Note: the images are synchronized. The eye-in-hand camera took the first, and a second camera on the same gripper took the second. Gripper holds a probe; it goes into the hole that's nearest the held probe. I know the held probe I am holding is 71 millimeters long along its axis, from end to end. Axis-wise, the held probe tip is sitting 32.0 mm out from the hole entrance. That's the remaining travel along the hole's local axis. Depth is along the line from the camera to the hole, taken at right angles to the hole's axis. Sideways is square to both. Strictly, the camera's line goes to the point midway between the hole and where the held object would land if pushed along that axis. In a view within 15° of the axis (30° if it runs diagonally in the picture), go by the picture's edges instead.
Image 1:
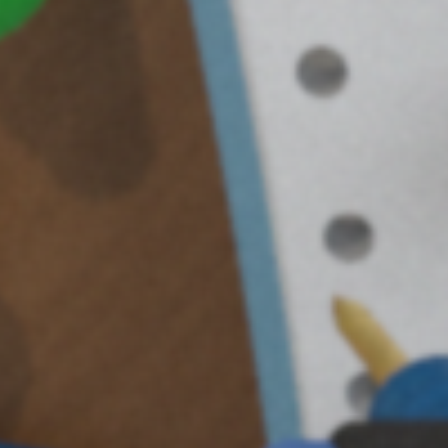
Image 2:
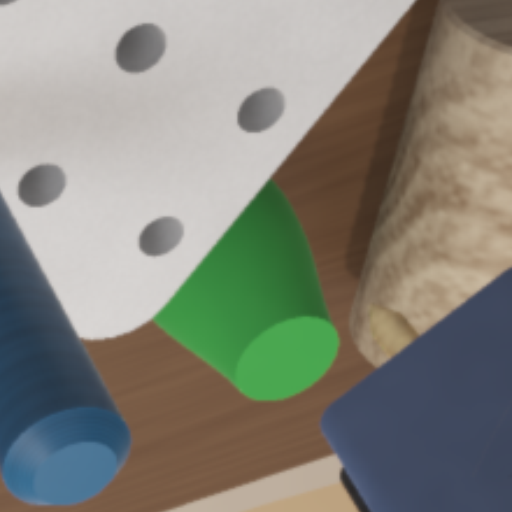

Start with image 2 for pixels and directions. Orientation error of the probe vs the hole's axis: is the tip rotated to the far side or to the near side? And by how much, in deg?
Far side, 20°
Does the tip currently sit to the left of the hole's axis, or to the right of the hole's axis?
Left
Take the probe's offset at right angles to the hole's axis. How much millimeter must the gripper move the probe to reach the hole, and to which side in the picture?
4 mm to the right
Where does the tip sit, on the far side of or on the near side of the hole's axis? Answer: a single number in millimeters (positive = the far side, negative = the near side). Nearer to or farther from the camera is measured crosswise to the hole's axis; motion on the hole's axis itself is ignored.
2
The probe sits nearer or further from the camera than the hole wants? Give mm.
Further, 2 mm.
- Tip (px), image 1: (333, 296)
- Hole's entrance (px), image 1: (348, 238)
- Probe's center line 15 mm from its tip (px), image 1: (387, 363)
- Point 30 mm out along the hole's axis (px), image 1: (346, 332)
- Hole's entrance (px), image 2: (261, 110)
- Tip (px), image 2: (371, 305)
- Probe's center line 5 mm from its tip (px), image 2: (387, 325)
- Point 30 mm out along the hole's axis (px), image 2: (387, 259)
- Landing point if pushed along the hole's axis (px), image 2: (240, 142)
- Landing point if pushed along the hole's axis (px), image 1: (337, 201)
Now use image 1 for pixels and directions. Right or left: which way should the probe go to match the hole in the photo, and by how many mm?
Right, 1 mm
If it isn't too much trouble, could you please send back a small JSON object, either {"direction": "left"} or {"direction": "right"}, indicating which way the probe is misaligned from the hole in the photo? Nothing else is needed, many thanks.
{"direction": "left"}
